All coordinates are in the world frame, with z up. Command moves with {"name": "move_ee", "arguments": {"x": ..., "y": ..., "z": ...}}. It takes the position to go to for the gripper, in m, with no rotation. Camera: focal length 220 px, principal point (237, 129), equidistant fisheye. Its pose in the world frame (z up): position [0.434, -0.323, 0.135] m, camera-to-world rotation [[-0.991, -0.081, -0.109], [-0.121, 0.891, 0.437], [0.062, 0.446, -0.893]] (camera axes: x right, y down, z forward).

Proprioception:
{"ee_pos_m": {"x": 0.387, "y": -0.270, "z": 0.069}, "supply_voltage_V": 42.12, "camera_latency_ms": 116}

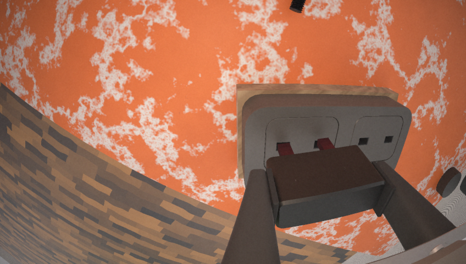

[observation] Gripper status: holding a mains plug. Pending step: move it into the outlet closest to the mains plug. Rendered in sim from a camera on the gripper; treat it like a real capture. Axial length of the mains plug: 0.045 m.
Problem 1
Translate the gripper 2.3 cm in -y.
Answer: {"name": "move_ee", "arguments": {"x": 0.387, "y": -0.293, "z": 0.069}}
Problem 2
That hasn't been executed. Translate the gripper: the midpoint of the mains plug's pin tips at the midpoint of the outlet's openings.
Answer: {"name": "move_ee", "arguments": {"x": 0.386, "y": -0.267, "z": 0.066}}
